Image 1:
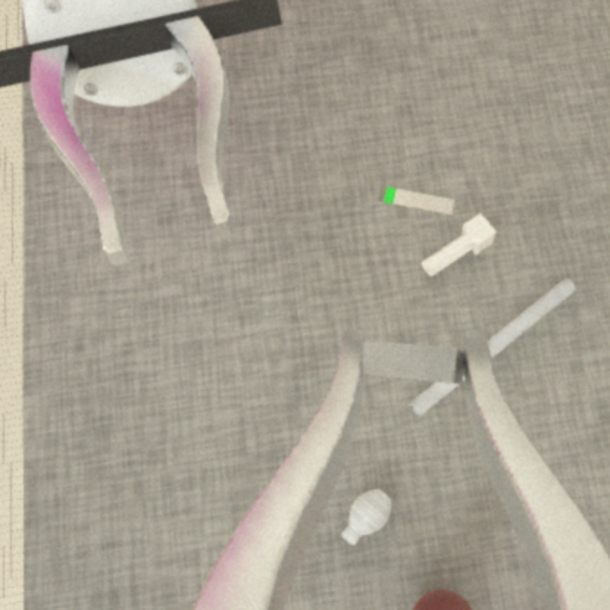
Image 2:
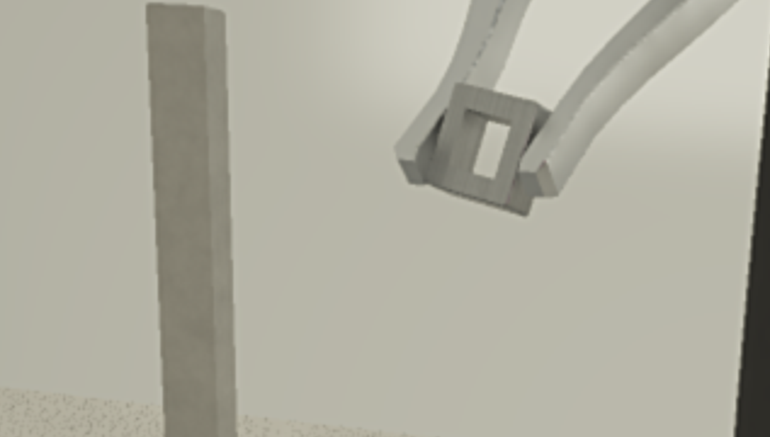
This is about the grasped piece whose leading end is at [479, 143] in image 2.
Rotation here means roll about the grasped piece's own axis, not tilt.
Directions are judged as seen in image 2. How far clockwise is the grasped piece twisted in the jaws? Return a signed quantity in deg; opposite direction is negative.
9
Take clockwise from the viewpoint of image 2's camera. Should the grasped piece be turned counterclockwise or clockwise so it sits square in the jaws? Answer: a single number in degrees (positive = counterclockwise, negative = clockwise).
9
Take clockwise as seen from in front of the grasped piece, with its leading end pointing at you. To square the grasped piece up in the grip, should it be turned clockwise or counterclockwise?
counterclockwise
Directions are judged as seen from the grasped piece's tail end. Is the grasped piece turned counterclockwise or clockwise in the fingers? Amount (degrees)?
9° counterclockwise
